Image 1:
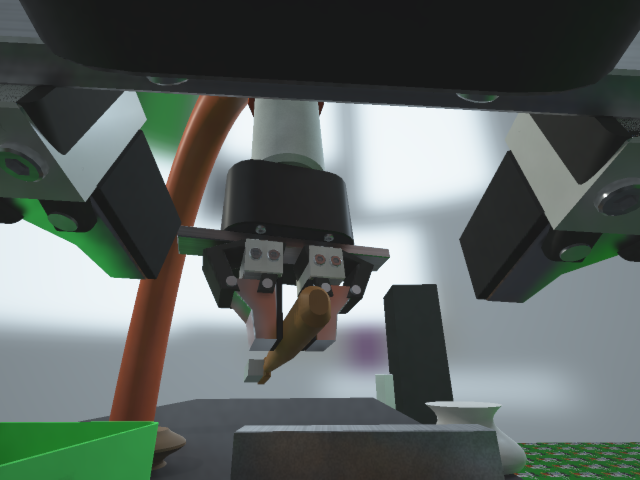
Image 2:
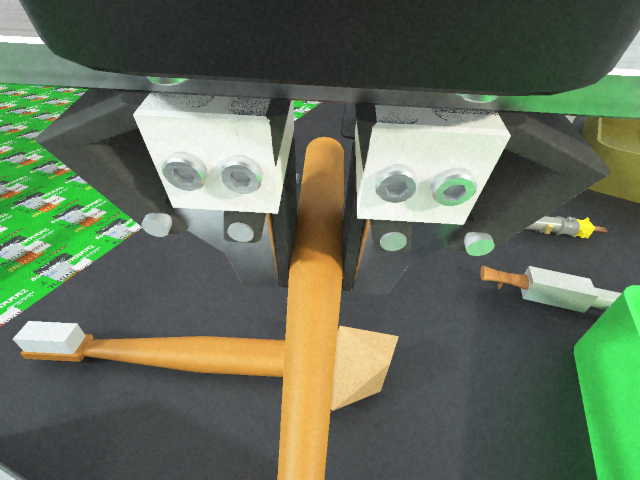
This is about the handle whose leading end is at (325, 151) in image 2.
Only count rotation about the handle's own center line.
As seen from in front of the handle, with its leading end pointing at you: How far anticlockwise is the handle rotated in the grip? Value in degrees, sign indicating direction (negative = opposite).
-2
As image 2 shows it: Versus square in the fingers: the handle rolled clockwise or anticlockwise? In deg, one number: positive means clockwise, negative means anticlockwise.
-2
